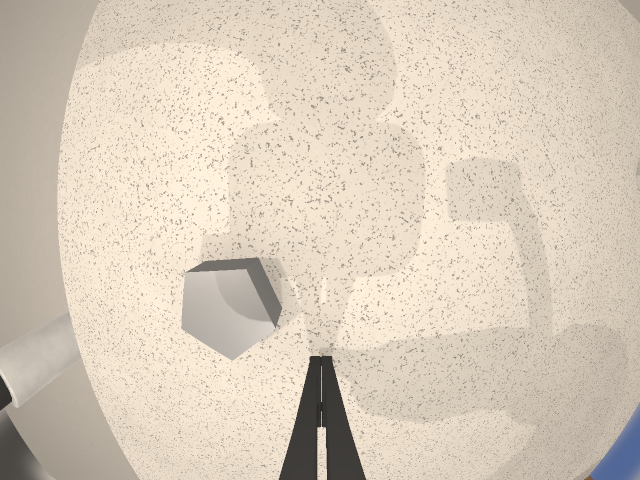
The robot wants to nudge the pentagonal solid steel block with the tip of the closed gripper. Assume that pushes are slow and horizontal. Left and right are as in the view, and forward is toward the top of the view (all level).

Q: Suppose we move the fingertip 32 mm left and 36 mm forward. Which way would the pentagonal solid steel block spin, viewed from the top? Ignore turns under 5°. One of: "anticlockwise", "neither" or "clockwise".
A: anticlockwise

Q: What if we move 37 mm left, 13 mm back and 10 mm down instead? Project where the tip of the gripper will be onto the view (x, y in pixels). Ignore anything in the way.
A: (261, 372)

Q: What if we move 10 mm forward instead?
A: (321, 353)

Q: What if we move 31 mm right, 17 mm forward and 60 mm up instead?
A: (408, 416)
